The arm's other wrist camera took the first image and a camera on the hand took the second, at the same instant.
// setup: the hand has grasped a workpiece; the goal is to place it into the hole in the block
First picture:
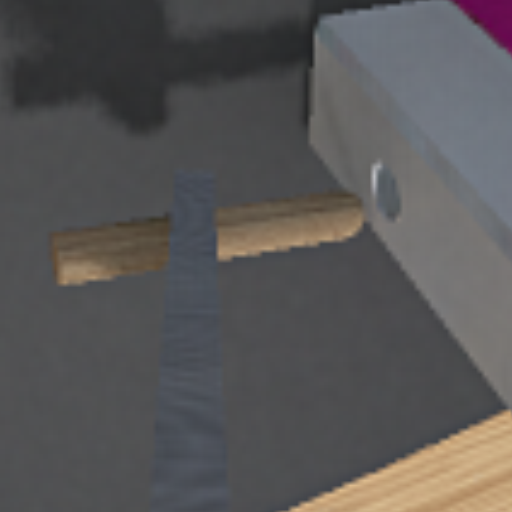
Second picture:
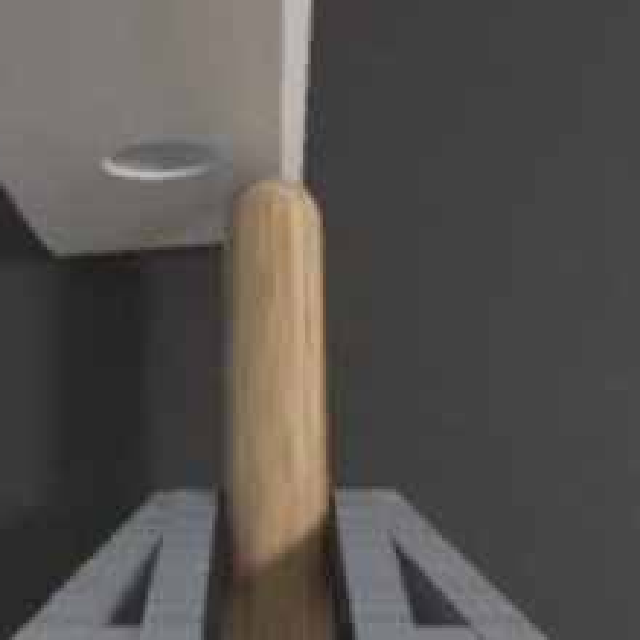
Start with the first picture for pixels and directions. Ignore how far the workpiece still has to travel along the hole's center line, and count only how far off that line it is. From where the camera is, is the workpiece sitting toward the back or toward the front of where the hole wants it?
back
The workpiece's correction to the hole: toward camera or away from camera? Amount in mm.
Toward camera, 10.4 mm.
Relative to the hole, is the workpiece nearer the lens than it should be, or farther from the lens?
Farther
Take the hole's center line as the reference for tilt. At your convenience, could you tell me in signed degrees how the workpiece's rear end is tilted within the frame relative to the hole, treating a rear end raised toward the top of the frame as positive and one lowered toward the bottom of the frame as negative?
+4.3°
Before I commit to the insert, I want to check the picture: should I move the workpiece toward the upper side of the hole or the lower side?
Move it toward the upper side in the picture.
